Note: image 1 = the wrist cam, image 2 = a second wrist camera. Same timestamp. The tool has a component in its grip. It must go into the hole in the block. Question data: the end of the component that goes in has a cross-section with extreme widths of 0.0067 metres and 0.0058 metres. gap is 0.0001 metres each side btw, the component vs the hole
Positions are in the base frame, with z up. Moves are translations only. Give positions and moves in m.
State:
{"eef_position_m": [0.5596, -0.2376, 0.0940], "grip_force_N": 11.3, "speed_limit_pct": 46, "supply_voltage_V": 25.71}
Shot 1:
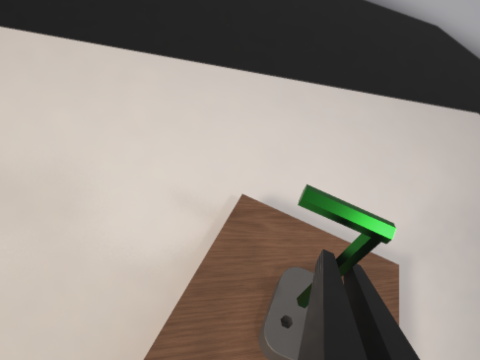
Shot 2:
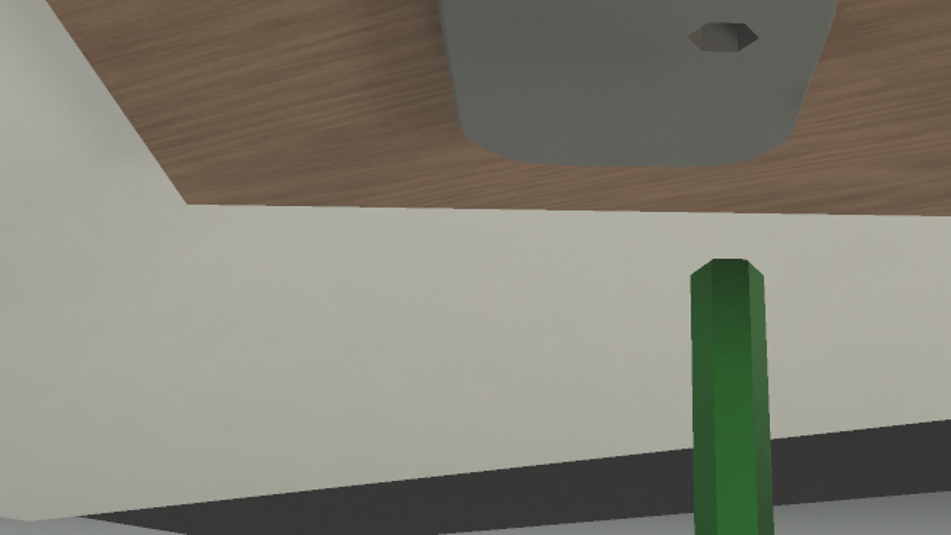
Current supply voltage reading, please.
25.71 V
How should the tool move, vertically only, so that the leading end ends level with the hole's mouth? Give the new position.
[0.5596, -0.2376, 0.0704]
